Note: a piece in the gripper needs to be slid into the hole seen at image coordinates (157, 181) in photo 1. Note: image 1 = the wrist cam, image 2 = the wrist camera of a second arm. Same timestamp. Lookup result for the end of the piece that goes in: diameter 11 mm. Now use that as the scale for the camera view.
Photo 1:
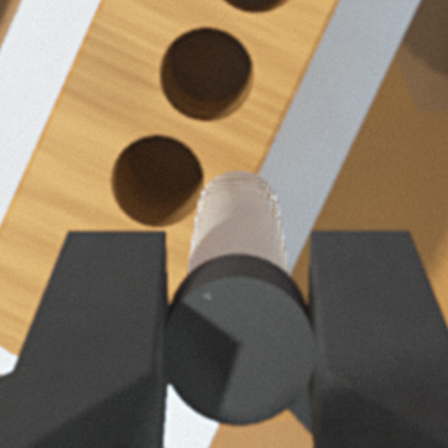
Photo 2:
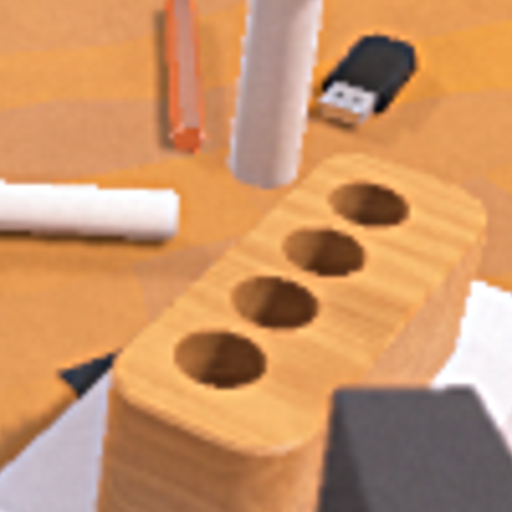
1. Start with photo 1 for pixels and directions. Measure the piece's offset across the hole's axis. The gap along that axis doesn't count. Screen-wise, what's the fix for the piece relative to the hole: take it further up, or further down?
Take it further up on the screen.

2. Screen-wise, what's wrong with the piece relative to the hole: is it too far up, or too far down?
It's too far down on the screen.

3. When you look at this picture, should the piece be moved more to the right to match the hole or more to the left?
left

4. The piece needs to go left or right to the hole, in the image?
Left
